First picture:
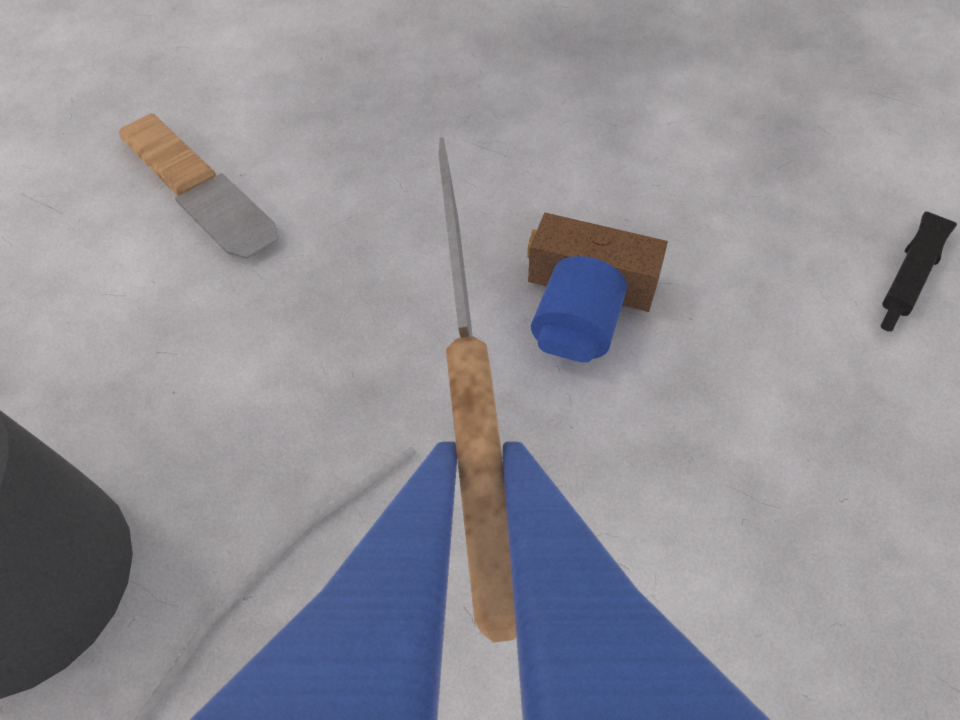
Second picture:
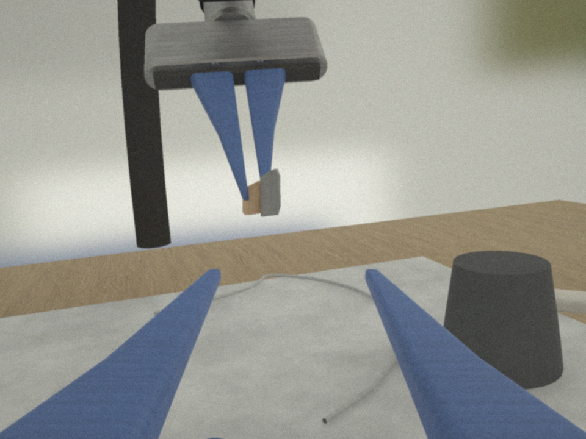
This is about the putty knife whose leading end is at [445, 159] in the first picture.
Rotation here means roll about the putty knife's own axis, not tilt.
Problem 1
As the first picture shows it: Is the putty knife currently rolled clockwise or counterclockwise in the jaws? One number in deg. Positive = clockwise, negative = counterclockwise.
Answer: -5
